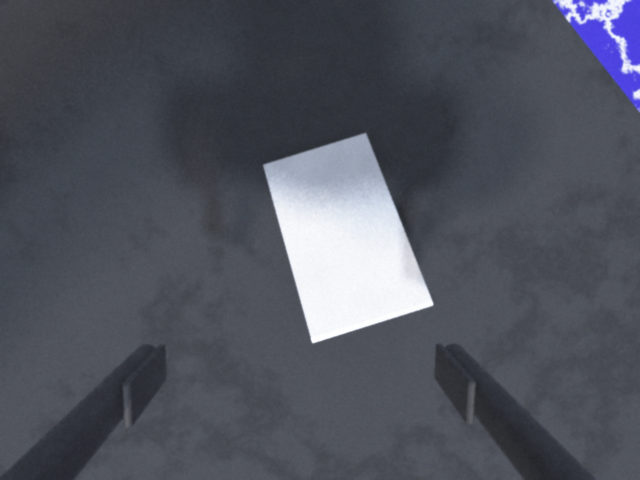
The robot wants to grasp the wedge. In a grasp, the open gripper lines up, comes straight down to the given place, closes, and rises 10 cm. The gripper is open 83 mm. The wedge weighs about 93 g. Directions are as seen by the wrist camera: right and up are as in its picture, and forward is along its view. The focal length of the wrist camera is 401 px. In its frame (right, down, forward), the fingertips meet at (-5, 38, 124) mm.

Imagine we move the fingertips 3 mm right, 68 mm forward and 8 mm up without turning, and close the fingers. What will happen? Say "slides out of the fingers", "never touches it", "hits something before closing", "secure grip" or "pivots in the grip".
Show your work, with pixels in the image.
Open fingertips: (227, 301) and (401, 301)
Their height above the table: 21 mm
Way in: a finger hits the wedge at (417, 304).
Answer: hits something before closing
